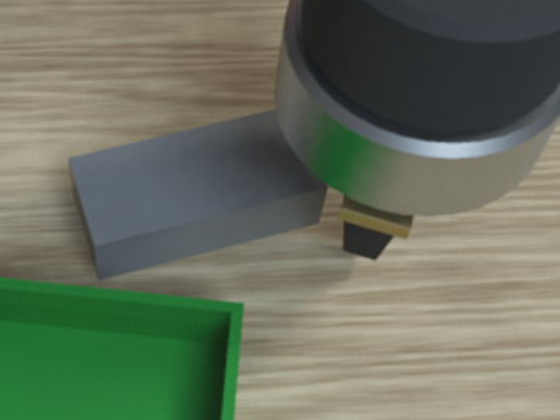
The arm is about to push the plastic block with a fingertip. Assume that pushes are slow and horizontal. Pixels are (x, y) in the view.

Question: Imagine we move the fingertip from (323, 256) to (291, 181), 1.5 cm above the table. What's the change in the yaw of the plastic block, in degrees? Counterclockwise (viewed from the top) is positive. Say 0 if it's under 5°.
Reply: 21
